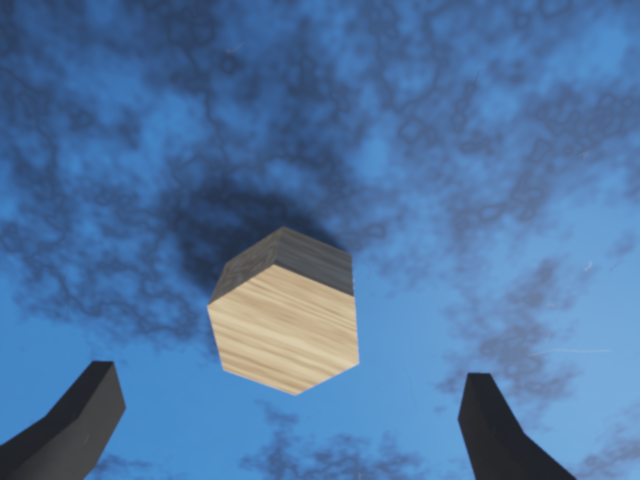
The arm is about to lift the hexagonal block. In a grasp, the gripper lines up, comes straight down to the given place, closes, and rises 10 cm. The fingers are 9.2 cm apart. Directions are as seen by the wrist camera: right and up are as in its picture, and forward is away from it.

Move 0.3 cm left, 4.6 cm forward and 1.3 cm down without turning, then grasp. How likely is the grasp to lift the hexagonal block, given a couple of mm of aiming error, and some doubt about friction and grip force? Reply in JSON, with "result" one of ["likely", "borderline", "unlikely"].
{"result": "unlikely"}

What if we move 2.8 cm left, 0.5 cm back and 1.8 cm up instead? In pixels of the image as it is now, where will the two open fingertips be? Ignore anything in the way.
(4, 322) and (358, 332)

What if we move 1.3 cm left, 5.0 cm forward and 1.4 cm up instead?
(144, 305) and (384, 312)
